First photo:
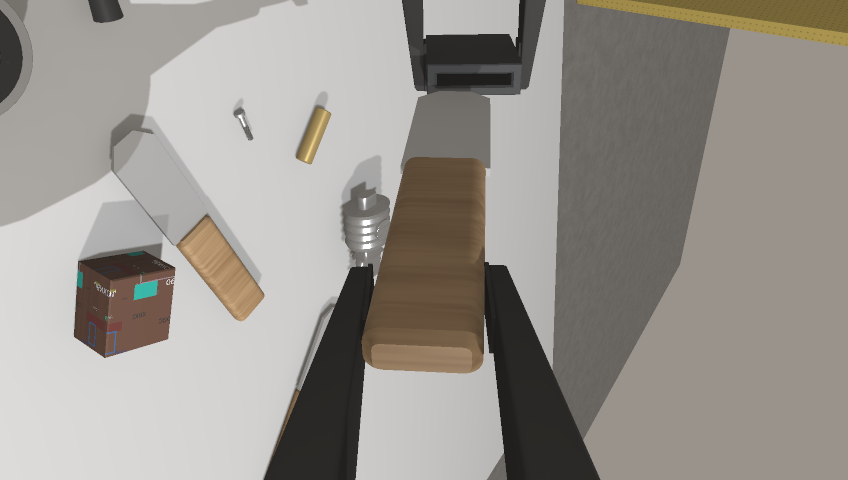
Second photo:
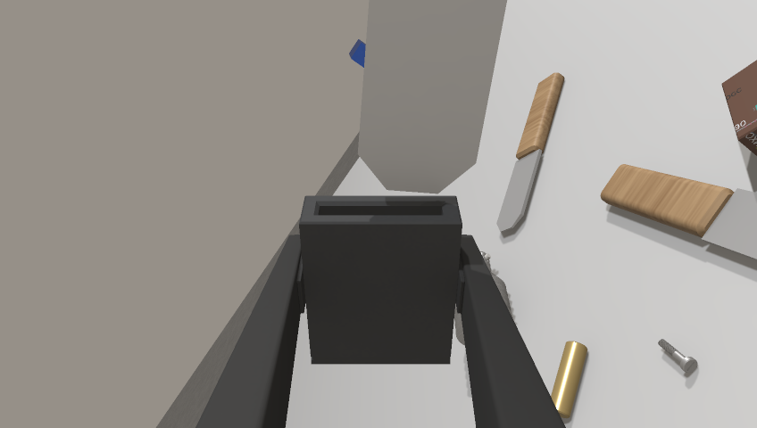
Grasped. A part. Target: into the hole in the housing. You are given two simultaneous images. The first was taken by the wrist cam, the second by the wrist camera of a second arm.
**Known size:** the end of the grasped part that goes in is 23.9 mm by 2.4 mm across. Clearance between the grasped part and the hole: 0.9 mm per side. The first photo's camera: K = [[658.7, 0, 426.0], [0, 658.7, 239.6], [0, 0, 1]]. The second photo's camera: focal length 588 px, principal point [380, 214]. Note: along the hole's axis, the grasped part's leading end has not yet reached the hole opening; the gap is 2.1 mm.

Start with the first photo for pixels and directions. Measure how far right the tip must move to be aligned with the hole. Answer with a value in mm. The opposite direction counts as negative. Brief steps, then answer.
Tip at [455, 92], hole at [474, 80]
Gap along the axis ≈ 2.1 mm
Pushed straight in, it lands at [454, 90]
Its miss has a component of 20.9 px left
Scale that way ≈ 2.91 px/mm
Offset = 20.9 / 2.91 = 7.2 mm
Answer: +7.2

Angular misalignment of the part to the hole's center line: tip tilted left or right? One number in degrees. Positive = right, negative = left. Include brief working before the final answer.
Tip at [455, 92]
50 mm back along its center line: [447, 154]
If it were straight, that would be at [462, 152]
The difference has a component of 15.7 px left
At about 3.58 px/mm, that's 15.7 / 3.58 = 4.4 mm
Its tail end leans asin(4.4 / 50) = 5° that way, so its tip points right
Answer: +5

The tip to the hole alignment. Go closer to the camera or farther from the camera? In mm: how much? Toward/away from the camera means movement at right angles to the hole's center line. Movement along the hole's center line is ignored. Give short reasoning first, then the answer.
The first photo: tip at [455, 92], hole at [474, 80]
The second photo: tip at [412, 190], hole at [380, 208]
Let g be the gap along the axis, d the offset away from the first photo's camera, and s the offset to the right in the first photo
s ≈ -7.2 mm
In the first photo it looks 2.6 mm out along the axis: 0.32 g + 0.95 d + 0.05 s = 2.6
In the second photo it looks 3.7 mm out along the axis: 0.85 g + 0.52 d - 0.1 s = 3.7
Solving: g = 2.0 mm, d = 2.4 mm
Answer: closer, 2.4 mm

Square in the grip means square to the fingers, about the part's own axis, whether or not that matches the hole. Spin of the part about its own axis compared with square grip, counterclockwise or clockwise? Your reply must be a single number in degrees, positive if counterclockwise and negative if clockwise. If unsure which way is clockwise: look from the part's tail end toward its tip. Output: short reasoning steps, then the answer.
Across its tip, its midline runs from [439, 92] to [470, 93]
Square in the fingers, that would run from [439, 92] to [470, 93]
So it's rolled about 0°
Answer: 0
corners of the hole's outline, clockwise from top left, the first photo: [436, 74], [511, 73], [511, 85], [436, 86]
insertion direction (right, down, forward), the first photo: [-0.01, -0.52, 0.85]
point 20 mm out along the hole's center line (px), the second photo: [380, 117]
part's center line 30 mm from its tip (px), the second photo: [431, 48]
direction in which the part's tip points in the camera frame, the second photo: [-0.09, 0.85, 0.52]
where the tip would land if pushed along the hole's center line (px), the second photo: [412, 199]

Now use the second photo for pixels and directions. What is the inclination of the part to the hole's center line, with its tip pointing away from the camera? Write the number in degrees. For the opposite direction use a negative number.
-1

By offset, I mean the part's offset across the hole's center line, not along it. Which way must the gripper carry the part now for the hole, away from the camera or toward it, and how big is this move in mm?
Toward the camera, 3.9 mm.

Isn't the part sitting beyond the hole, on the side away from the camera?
Yes
